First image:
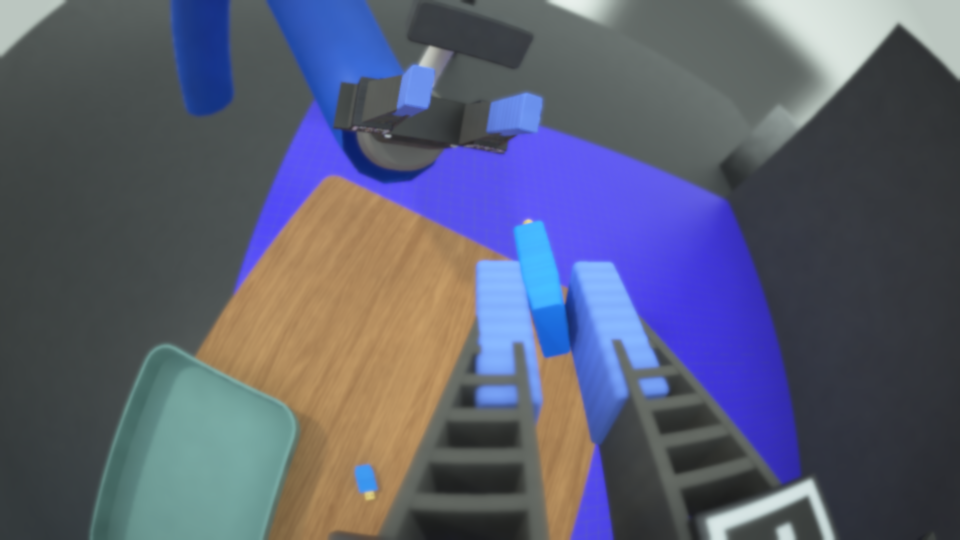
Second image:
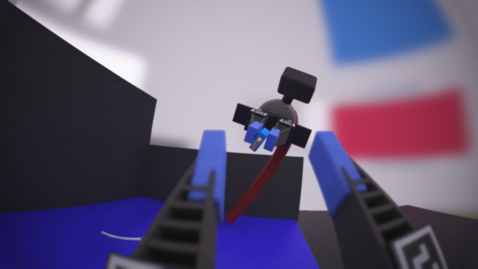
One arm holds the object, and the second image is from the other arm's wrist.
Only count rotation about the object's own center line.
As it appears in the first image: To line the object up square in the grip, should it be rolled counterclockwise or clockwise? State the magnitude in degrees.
Clockwise, 17.1 degrees
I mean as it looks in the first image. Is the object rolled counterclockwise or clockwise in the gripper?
Counterclockwise
